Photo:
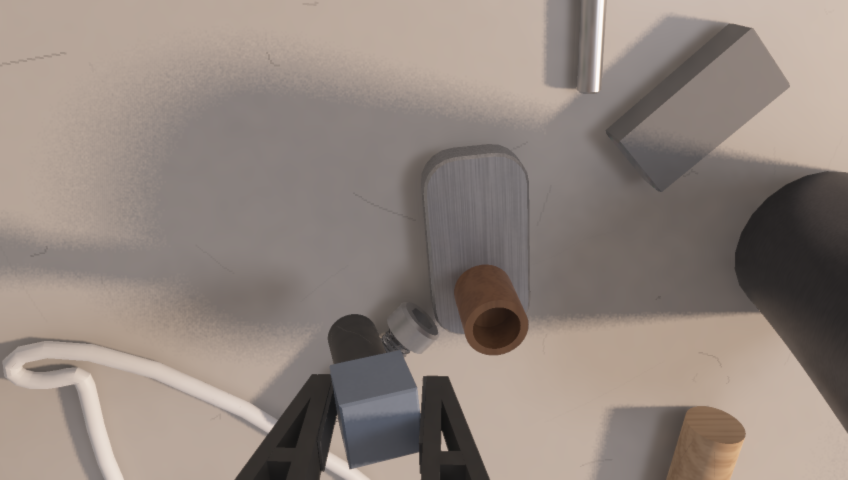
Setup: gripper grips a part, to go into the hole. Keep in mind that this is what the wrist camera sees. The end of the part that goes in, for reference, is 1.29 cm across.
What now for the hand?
Tilt the part's back end 10° to the left and 3° further from the camera, pivoting on its tip. Shift the part 38 mm to the right and 9 mm further from the camera. Then slide it straight in.
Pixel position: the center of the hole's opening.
(496, 328)
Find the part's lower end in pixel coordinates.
(351, 333)
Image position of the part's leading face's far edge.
(355, 349)
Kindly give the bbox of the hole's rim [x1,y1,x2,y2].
[472, 307, 520, 348]
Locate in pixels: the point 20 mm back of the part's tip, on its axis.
(364, 373)
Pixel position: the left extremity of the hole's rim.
(472, 332)
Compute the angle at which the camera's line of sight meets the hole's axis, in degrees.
34
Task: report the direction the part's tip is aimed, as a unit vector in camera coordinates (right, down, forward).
[-0.25, -0.34, 0.91]
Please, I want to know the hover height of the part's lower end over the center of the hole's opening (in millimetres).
3
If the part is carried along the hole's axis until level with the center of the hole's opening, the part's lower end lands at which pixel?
(351, 327)
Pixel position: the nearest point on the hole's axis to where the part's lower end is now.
(498, 334)
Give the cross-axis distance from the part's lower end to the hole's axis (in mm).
39
